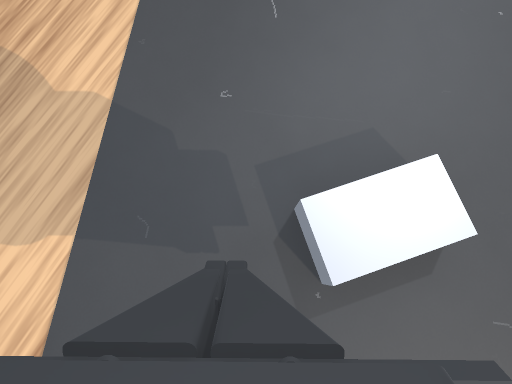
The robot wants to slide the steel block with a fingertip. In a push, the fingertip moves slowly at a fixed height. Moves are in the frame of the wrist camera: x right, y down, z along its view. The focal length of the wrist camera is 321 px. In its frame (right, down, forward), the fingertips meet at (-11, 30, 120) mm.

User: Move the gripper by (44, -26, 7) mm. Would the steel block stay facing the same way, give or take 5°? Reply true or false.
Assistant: false
